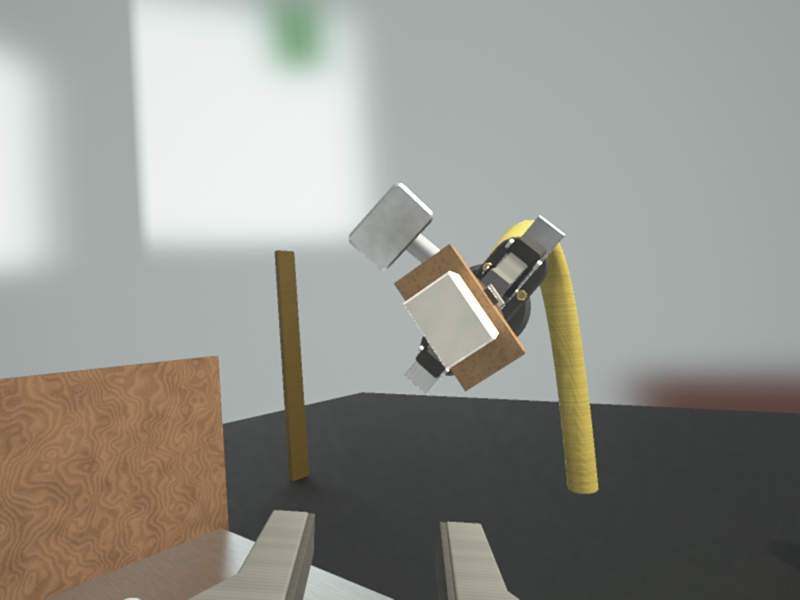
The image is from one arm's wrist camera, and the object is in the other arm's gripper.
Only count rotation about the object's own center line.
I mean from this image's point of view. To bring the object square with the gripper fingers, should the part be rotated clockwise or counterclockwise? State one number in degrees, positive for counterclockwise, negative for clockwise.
15.8

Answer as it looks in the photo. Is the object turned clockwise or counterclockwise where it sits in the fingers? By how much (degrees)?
15.8° clockwise
